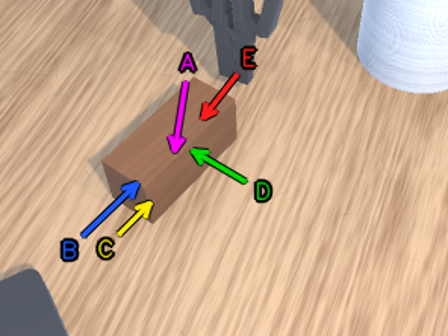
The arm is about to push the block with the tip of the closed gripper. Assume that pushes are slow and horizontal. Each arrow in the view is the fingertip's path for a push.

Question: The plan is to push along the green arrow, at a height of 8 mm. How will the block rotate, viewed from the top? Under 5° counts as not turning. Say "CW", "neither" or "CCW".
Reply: CCW
